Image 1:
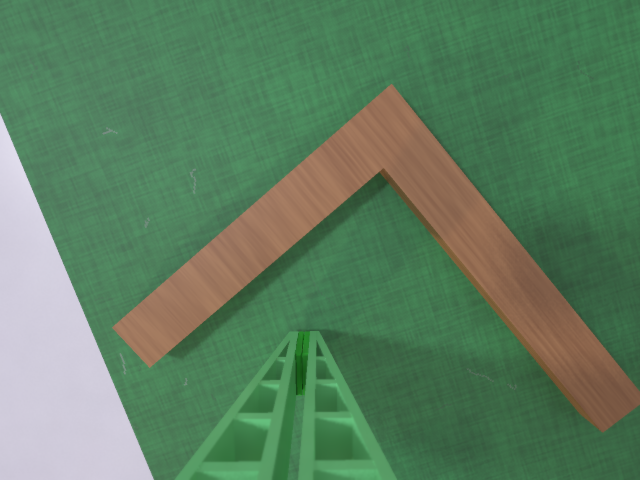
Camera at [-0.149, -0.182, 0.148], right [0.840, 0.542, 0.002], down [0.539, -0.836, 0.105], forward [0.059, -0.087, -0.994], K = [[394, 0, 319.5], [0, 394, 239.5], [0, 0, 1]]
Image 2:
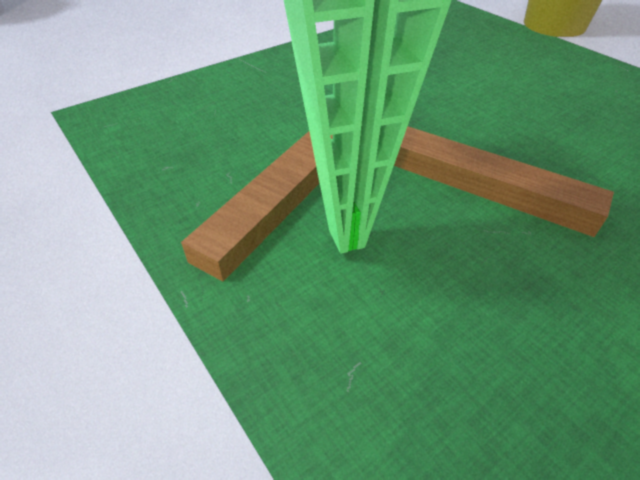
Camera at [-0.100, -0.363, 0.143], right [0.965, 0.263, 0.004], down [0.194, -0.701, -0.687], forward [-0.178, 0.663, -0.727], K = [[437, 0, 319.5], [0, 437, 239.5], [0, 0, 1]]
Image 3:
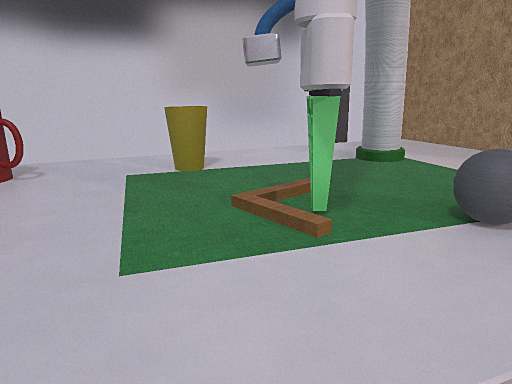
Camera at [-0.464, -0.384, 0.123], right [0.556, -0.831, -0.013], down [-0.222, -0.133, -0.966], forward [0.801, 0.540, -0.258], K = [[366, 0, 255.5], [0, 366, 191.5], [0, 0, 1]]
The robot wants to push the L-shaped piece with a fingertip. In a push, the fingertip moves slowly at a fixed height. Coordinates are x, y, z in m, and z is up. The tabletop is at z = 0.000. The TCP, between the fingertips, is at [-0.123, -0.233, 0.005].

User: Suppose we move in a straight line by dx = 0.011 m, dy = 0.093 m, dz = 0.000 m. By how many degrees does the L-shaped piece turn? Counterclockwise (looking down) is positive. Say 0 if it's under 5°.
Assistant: 0

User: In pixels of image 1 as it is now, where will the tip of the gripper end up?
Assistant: [470, 156]

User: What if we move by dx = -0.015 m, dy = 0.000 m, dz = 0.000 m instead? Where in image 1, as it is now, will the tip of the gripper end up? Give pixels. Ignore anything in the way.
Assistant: [270, 328]

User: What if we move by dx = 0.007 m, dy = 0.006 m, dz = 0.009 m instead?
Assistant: [328, 356]

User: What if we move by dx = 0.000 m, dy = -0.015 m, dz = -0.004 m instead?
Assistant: [284, 377]

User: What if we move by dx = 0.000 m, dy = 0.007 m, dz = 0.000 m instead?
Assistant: [315, 333]
